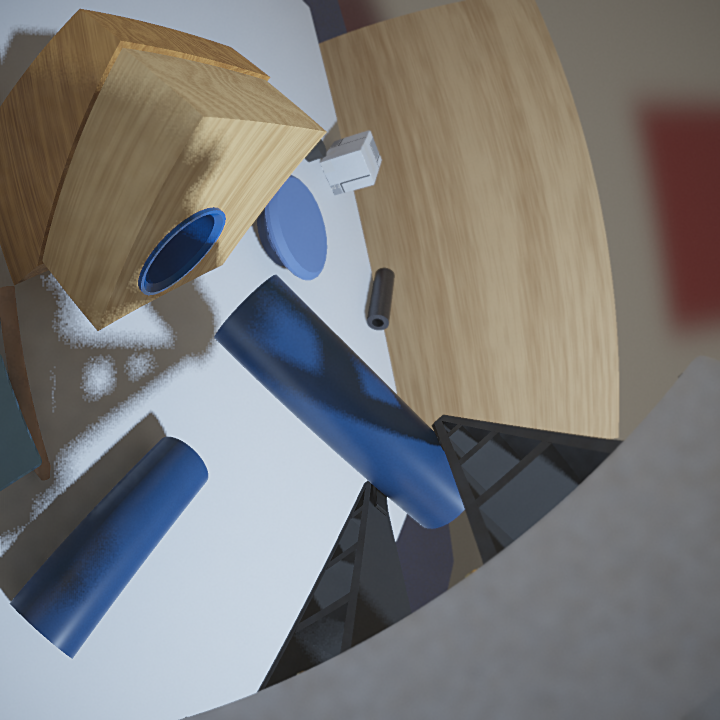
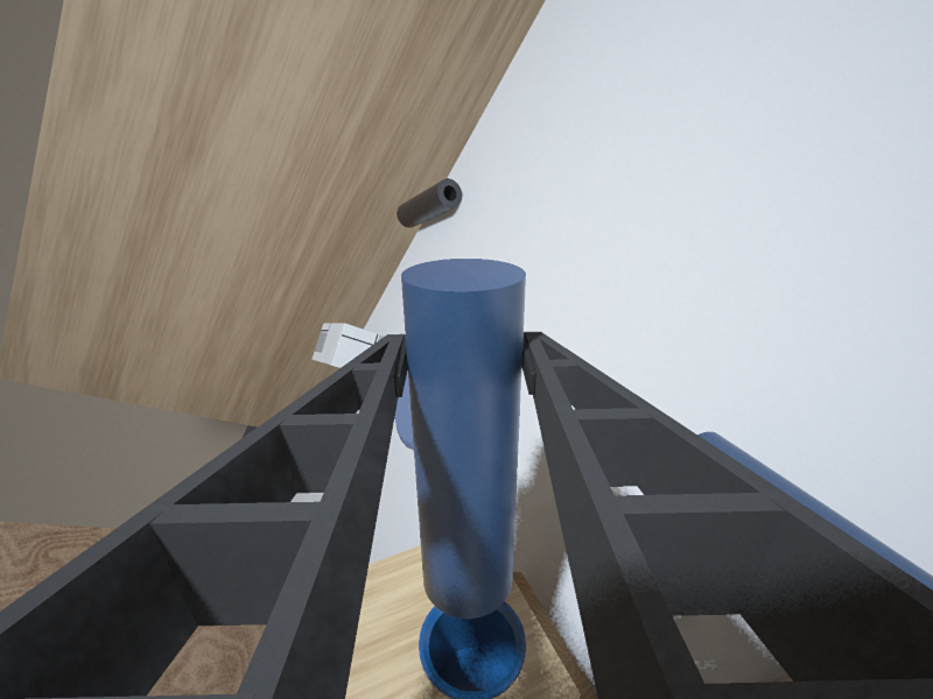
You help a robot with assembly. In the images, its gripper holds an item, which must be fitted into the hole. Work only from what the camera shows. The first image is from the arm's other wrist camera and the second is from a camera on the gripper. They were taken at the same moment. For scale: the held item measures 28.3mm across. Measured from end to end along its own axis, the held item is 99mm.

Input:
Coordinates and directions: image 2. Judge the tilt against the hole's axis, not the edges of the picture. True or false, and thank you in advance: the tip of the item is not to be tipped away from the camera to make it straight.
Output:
False
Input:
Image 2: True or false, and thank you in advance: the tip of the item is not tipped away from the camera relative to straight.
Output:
True
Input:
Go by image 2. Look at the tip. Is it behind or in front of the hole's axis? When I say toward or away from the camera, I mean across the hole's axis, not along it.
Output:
behind
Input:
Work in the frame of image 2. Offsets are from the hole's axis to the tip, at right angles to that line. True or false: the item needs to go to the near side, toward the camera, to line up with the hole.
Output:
True
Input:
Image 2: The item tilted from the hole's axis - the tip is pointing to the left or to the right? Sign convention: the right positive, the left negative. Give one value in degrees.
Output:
-0.3
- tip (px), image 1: (245, 306)
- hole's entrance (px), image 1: (184, 253)
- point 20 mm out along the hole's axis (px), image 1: (226, 296)
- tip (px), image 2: (467, 576)
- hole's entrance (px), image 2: (472, 639)
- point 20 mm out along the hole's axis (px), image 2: (471, 601)
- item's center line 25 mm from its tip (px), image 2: (466, 516)
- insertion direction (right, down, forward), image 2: [0.02, 0.89, 0.46]
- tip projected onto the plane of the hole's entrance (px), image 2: (468, 625)
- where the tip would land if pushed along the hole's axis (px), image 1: (192, 251)
